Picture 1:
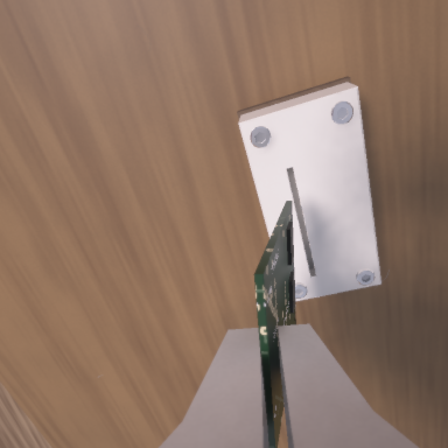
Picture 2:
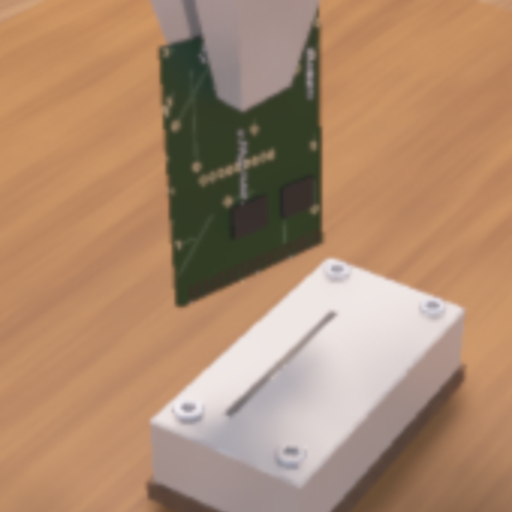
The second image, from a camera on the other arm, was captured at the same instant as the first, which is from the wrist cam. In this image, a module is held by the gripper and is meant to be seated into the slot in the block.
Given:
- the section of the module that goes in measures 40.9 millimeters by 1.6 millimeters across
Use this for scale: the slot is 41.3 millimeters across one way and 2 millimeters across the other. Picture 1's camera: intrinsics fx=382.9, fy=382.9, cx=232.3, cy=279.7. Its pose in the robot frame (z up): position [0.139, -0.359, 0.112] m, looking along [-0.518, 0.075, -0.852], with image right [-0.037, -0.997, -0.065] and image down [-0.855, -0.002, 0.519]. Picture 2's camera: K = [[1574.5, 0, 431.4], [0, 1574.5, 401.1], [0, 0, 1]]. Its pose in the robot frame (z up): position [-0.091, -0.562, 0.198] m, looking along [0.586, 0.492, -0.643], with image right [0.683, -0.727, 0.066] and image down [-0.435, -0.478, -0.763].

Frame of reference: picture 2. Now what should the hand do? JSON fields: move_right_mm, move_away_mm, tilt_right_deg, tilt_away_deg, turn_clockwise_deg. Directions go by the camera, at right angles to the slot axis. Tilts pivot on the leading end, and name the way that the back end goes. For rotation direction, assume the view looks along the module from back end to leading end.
{"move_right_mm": 6.3, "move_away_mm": -1.0, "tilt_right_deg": 2, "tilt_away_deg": -11, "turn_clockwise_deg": -10}
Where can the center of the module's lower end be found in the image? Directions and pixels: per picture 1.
(291, 267)
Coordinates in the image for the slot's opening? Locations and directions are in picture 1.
(302, 226)
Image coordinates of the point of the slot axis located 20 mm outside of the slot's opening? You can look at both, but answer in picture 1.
(308, 253)
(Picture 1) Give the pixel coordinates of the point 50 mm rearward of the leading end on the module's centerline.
(267, 372)
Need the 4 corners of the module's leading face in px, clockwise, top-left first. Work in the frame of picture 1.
(286, 201), (292, 200), (296, 325), (291, 325)
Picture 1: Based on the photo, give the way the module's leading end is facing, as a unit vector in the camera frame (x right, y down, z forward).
[0.23, -0.42, 0.88]
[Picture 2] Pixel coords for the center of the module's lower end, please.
(252, 274)
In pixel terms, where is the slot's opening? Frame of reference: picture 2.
(283, 360)
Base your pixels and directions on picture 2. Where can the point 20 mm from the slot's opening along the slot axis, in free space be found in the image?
(283, 283)
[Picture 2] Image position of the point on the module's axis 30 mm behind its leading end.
(246, 132)
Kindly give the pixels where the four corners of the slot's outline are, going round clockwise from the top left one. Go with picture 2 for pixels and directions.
(223, 412), (330, 310), (338, 313), (231, 416)
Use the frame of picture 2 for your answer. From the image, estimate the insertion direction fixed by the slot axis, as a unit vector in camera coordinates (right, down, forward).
[-0.07, 0.76, 0.64]
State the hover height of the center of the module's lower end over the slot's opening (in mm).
22 mm
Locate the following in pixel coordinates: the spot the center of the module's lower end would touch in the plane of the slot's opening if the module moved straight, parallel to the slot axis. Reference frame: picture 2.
(253, 357)
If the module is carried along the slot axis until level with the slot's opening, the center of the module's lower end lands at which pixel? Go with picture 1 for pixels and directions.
(287, 237)
